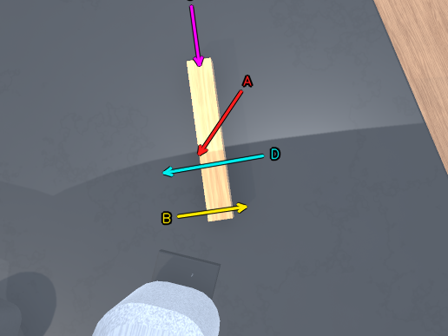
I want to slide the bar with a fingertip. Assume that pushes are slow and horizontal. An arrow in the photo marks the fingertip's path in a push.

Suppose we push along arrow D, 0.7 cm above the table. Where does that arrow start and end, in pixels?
From (262, 155) to (164, 172)

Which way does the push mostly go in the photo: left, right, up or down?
left

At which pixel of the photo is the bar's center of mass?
(210, 139)

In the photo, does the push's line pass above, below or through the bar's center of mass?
Below it

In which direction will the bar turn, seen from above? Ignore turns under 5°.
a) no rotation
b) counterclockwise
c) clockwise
c
